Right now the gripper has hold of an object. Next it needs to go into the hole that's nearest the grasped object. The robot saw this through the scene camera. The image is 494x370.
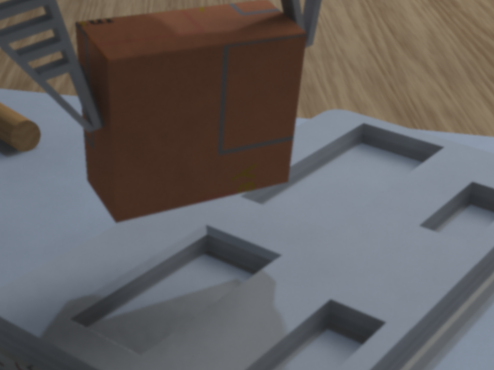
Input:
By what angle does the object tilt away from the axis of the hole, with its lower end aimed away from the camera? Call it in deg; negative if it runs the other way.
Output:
8
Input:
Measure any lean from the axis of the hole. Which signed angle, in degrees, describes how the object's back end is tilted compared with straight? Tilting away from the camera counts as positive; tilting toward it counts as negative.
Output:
-8°
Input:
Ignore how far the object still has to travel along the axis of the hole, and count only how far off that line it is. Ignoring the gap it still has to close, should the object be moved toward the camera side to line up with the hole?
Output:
Yes
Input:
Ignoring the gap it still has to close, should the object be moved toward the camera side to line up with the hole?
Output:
Yes
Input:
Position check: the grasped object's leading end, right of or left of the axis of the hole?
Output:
Right
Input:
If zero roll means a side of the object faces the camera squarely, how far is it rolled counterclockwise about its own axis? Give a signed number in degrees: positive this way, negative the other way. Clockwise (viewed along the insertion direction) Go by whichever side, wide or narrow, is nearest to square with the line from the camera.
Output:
26
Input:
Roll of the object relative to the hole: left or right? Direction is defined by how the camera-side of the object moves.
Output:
Left
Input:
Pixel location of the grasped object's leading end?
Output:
[190, 182]
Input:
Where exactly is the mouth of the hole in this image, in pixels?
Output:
[176, 282]
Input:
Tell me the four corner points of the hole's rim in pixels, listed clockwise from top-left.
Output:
[68, 313], [206, 228], [273, 255], [139, 349]
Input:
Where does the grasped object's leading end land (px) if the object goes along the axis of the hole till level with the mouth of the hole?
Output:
[195, 267]
